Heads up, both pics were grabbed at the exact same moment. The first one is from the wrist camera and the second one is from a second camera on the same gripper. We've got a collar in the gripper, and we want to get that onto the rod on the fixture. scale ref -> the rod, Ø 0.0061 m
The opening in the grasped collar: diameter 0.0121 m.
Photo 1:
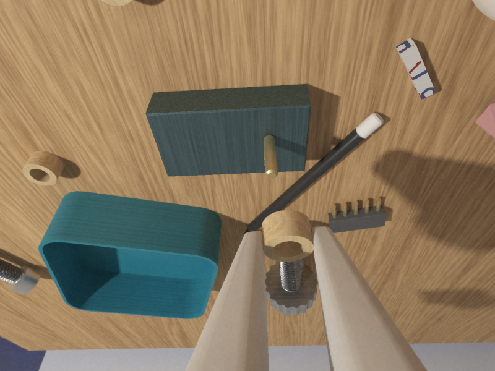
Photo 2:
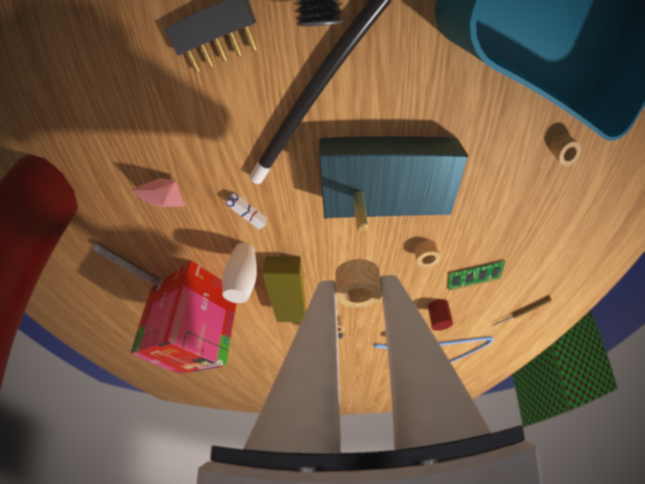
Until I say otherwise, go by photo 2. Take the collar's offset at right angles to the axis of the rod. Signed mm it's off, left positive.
4.5 mm

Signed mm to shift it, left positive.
-4.5 mm

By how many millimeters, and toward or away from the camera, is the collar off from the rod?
1.5 mm toward the camera.

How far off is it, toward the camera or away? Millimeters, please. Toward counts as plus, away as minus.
+1.5 mm
